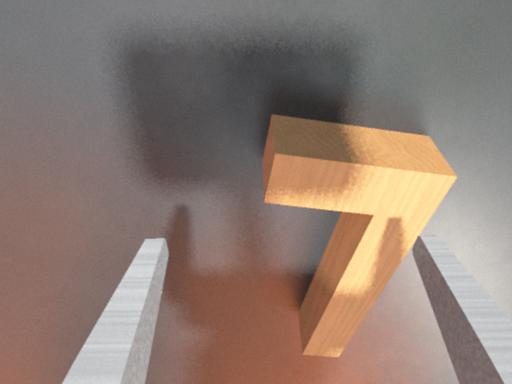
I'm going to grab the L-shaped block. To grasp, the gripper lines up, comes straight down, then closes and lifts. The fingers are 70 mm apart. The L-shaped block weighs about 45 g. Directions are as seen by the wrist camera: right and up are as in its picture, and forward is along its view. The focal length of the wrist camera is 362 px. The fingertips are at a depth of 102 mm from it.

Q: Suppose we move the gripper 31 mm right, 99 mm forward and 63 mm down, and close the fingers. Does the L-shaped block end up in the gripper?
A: Yes

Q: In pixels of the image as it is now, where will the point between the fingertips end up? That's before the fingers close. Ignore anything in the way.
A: [330, 331]

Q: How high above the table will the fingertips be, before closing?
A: 10 mm

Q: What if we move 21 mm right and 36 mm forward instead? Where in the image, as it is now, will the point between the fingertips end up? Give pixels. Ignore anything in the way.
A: [337, 230]

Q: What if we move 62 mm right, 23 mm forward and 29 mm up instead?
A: [463, 150]

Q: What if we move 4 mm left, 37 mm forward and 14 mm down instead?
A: [272, 266]

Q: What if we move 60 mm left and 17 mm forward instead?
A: [105, 236]

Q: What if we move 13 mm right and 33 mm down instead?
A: [338, 359]
